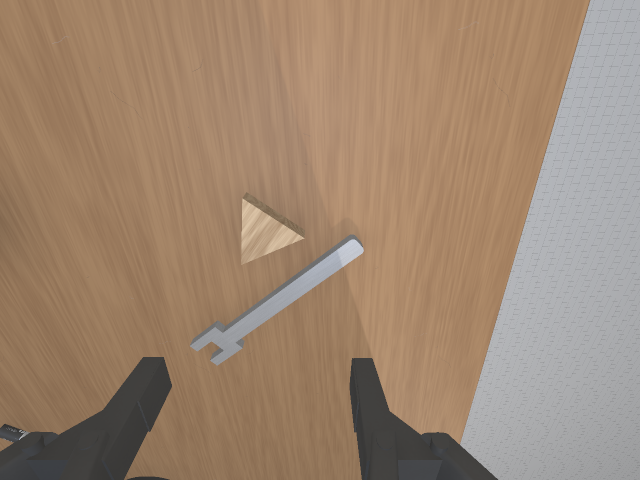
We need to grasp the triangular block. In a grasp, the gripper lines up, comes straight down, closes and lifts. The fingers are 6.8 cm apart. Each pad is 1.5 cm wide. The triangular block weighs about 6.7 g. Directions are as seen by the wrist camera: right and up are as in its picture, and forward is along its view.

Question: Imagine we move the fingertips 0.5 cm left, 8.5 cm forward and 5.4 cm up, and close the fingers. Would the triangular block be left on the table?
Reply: No

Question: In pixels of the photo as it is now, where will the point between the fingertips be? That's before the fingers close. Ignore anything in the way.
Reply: (276, 233)

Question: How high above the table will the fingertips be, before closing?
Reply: 0.7 cm
